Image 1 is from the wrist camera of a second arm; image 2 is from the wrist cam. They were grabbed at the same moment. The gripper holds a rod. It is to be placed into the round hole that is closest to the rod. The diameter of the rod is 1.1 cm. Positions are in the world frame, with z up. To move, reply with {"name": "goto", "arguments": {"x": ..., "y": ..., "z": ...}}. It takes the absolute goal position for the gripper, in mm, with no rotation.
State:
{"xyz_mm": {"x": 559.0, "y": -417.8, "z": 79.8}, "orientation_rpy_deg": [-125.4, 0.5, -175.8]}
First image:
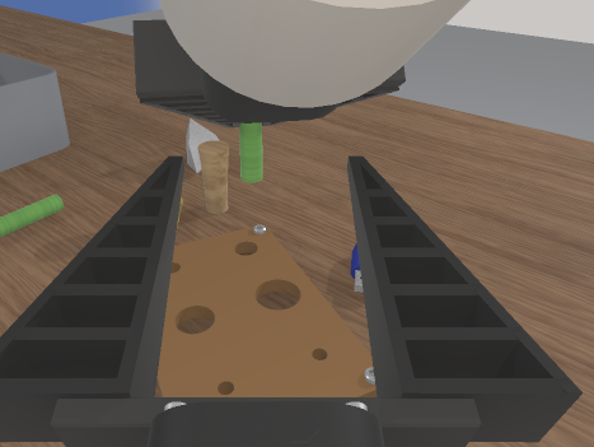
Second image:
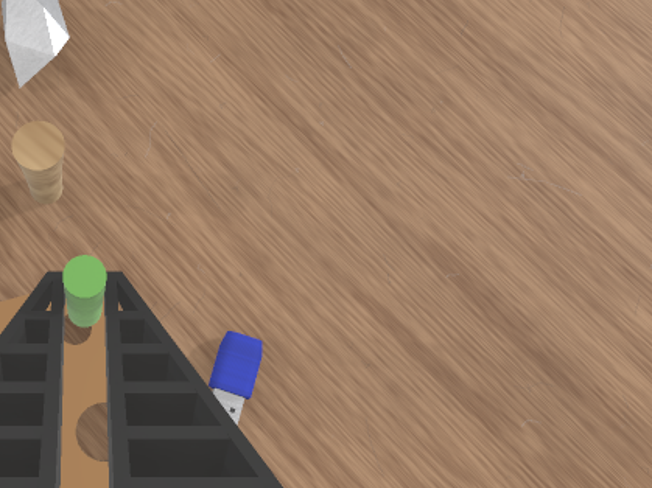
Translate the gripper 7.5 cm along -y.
{"name": "goto", "arguments": {"x": 559.0, "y": -492.8, "z": 79.8}}
